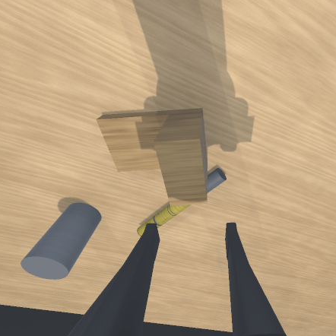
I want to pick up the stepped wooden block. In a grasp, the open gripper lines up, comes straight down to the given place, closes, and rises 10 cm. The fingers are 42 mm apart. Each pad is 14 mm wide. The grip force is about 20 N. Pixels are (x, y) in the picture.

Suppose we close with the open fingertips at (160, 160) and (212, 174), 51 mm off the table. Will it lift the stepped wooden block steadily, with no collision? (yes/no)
yes
